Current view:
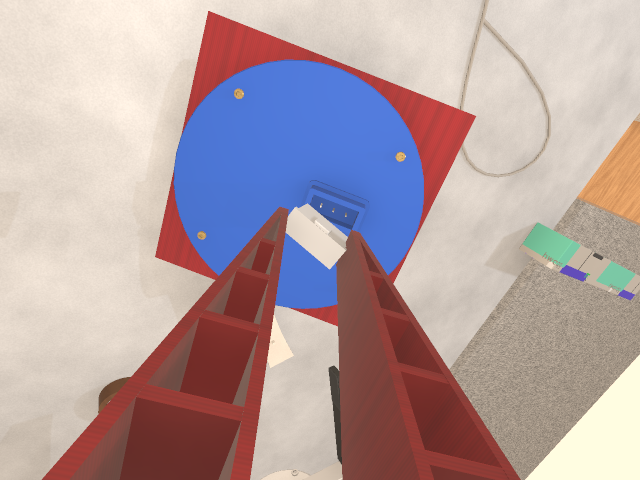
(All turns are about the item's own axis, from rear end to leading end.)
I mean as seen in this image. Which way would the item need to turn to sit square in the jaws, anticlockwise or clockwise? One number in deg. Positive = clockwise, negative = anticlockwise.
-18

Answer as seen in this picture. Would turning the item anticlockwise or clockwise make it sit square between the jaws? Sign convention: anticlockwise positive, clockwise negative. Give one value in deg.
18

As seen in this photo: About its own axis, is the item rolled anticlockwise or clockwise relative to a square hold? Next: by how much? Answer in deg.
18 deg clockwise
